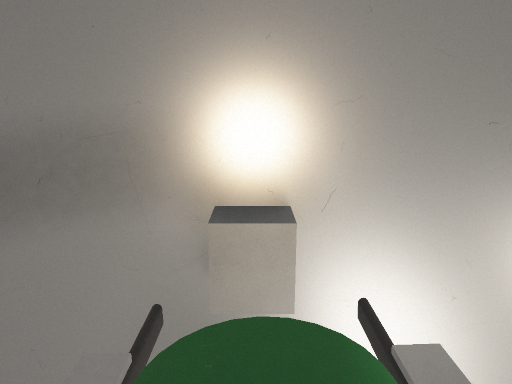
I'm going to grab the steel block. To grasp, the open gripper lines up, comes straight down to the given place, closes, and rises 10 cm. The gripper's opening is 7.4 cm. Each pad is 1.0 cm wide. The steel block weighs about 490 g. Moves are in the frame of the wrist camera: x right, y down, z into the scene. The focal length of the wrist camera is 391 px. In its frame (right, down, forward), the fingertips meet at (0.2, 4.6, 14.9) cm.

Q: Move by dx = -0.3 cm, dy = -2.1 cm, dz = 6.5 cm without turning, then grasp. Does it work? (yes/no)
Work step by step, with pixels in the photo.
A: Open fingertips: (185, 239) and (320, 235)
Their height above the table: 0.3 cm
Way in: clear.
The fingers overlap it by 3.0 cm from their tips.
Width at the pads: 4.1 cm
Once gripped, the pads press on it head-on.
Weight: about 490 g
Center of mass: (252, 256), 0.6 cm horizontally from the middle of where it's gripped
The pads can hold that.
Answer: yes
